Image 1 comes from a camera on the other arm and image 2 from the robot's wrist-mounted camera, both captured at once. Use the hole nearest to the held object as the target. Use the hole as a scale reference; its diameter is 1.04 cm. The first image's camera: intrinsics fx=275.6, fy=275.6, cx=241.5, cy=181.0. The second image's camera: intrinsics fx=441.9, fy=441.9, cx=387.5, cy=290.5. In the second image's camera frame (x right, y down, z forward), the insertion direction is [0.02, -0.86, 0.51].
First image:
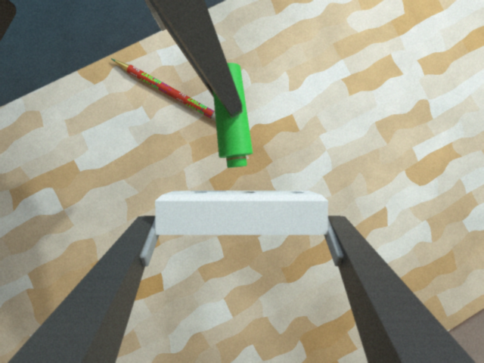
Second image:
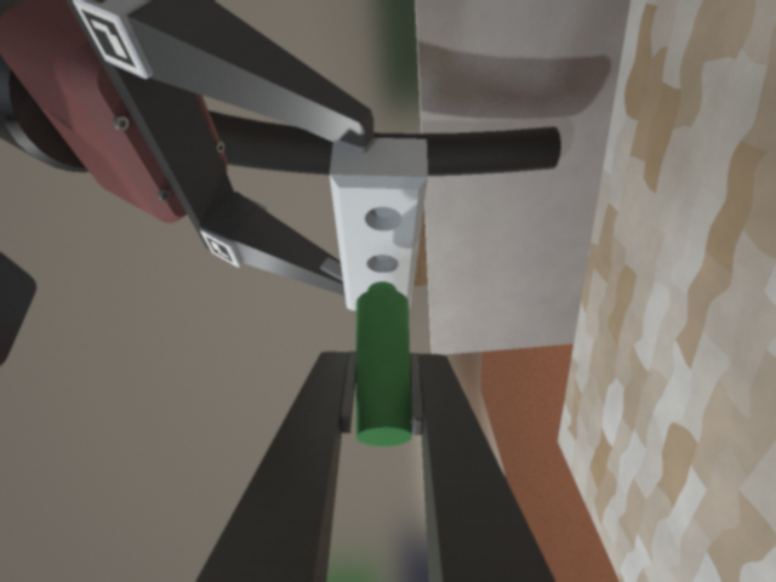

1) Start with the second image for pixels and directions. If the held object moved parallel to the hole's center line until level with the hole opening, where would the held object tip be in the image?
(383, 258)
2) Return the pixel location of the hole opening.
(382, 264)
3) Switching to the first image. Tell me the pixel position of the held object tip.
(237, 166)
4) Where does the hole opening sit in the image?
(244, 192)
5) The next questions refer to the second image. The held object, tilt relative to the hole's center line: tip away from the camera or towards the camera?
Away
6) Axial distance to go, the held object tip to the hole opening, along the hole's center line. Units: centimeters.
1.15 cm
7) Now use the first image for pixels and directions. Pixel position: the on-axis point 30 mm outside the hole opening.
(244, 125)
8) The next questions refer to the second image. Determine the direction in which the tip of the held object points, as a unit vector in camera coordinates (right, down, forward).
[-0.02, -0.80, 0.60]
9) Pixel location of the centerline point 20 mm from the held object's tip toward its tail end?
(383, 348)
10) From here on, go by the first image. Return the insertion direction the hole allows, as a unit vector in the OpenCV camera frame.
[0.00, 1.00, 0.05]
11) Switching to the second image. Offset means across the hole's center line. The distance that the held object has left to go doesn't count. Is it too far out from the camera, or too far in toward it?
Too far in toward the camera, 3.1 mm.
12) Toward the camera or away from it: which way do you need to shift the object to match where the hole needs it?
Away
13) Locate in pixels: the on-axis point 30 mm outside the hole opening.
(380, 351)
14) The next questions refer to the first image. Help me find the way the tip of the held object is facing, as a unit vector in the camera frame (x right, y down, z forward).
[0.12, 0.99, 0.01]
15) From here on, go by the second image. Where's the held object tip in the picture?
(382, 290)
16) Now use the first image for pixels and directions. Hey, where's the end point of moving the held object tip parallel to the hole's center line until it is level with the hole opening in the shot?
(237, 192)
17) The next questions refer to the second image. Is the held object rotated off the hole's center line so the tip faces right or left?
Left
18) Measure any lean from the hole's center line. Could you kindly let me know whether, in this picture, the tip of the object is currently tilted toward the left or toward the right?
The tip is tilted toward the left.
